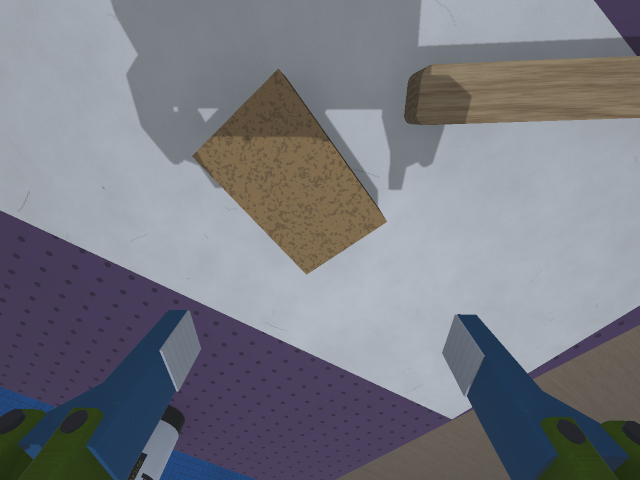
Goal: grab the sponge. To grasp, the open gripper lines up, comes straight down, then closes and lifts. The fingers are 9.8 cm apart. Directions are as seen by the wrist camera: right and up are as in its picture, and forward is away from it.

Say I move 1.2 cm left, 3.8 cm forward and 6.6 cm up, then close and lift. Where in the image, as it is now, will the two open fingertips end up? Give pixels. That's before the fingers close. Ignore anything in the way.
(208, 183) and (389, 185)

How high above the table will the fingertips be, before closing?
3.0 cm

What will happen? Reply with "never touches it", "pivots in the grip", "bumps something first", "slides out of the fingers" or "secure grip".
never touches it

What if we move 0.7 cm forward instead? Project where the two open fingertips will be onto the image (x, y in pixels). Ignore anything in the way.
(204, 324) and (439, 327)

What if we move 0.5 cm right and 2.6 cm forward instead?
(231, 311) and (429, 314)
